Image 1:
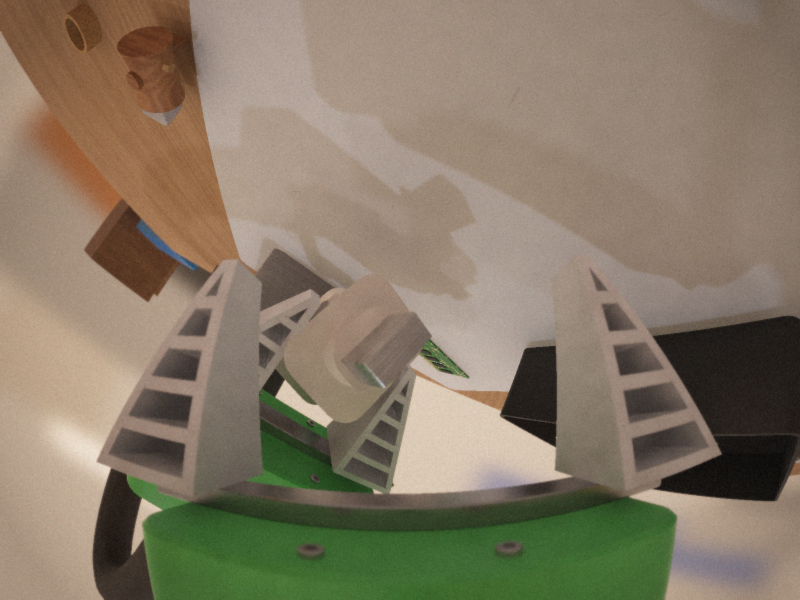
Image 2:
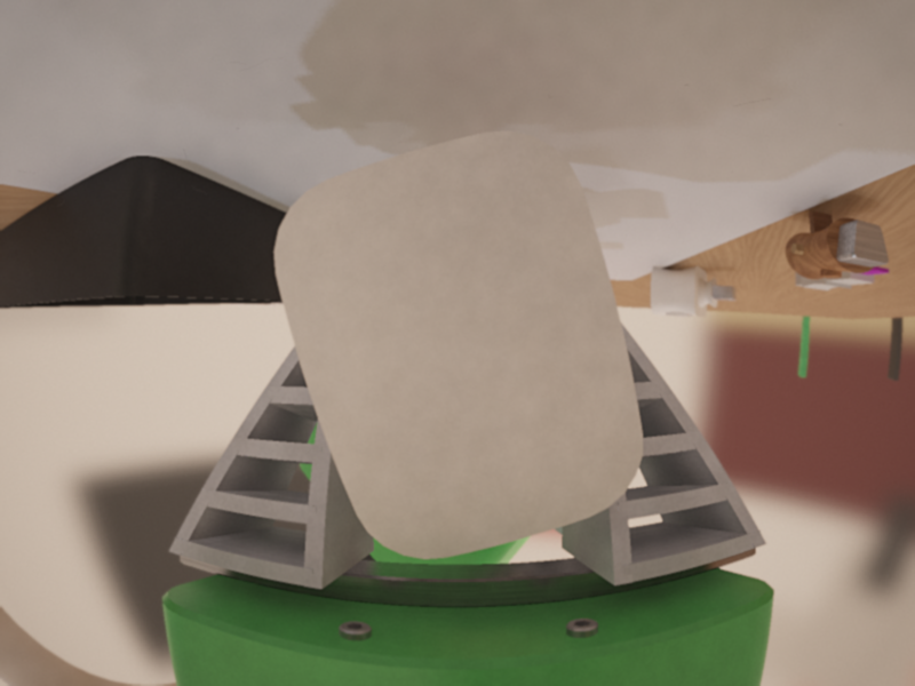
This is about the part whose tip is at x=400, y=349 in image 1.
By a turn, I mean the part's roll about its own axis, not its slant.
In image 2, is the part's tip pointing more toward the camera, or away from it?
Away

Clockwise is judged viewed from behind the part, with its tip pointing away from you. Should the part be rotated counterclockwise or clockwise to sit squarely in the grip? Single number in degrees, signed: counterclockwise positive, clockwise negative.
-15
